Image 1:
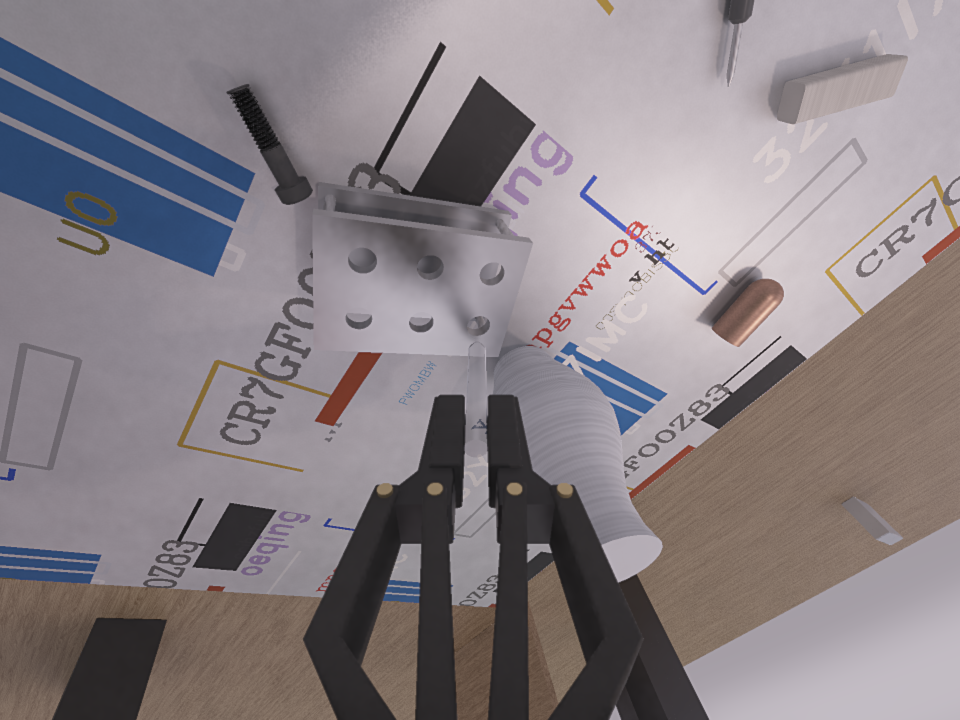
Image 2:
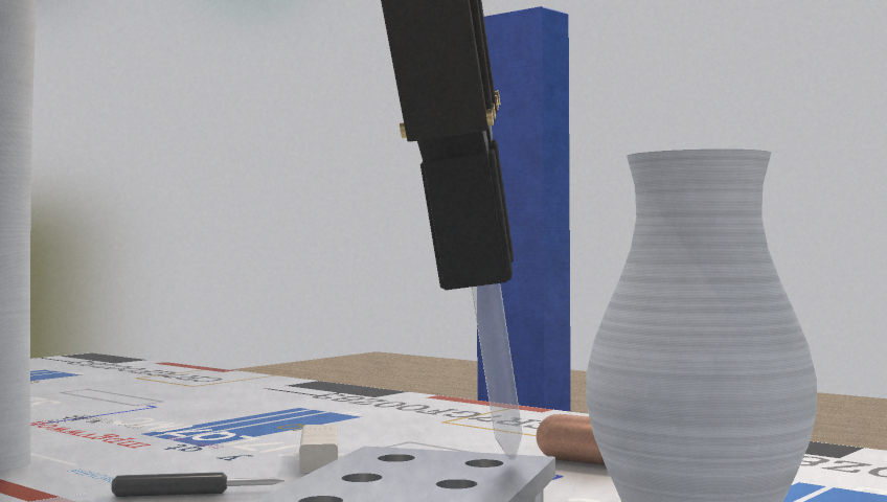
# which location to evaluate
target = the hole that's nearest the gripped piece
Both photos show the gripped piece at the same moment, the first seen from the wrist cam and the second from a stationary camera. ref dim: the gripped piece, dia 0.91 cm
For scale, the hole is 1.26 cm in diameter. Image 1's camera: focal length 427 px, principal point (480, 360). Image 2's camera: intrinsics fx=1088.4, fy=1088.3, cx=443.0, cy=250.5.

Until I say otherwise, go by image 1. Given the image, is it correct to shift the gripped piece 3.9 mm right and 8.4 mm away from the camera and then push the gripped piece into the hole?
No. That move goes the wrong way. Swing the gripped piece's back end 10° right and 11° away from the camera, pivoting on its tip. Move the gripped piece 3.9 mm right and 8.4 mm towards the camera. Then push it straight in.
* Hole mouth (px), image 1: (478, 326)
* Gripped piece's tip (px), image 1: (477, 342)
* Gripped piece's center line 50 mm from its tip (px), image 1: (476, 398)
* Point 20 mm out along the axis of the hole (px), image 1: (487, 348)
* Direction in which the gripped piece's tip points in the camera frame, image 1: [0.00, -0.53, 0.85]
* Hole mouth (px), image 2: (484, 463)
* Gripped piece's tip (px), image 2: (512, 458)
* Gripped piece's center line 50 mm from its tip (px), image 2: (489, 312)
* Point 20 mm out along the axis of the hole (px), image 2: (483, 402)
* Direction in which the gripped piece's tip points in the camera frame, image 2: [0.16, 0.96, 0.22]
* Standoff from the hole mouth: 2.0 mm
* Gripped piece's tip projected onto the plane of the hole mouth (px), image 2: (512, 464)
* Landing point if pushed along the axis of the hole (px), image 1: (476, 340)
